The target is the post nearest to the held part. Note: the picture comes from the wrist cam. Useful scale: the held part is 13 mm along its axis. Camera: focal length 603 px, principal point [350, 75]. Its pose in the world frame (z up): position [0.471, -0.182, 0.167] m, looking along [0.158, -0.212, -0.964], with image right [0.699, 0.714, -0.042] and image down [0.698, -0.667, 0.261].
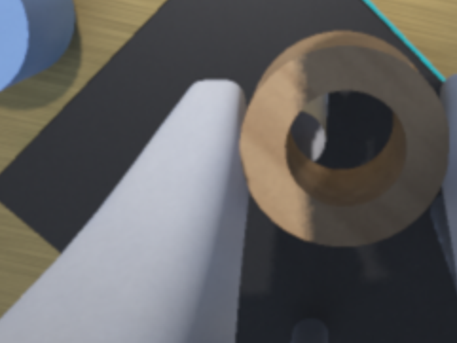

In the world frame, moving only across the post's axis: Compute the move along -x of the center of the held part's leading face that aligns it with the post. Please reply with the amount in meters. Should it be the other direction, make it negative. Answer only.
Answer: 0.0024

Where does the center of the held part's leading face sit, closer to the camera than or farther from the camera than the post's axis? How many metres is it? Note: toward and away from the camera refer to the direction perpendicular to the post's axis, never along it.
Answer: closer, 0.0041 m

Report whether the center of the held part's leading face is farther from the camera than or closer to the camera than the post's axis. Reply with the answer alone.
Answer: closer

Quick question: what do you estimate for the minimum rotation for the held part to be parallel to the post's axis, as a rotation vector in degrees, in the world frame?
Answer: [1, -2, 0]

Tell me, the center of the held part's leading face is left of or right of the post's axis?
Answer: right

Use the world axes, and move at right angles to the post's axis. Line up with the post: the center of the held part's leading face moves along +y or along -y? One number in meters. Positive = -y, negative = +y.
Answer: 0.0072

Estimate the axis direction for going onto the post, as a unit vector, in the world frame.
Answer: [0.00, -0.09, -1.00]

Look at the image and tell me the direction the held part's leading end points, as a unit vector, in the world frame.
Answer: [-0.03, -0.11, -0.99]
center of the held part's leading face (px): [341, 120]
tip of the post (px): [294, 138]
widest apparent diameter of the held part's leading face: 180 px
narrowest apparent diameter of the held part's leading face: 172 px
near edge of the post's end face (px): [297, 110]
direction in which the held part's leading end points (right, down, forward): [-0.06, -0.20, 0.98]
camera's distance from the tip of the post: 8.8 cm
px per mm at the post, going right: 6.9
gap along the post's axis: 0.0019 m
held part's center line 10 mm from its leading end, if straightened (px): [342, 142]
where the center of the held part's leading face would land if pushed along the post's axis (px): [341, 116]
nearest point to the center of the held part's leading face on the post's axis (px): [293, 143]
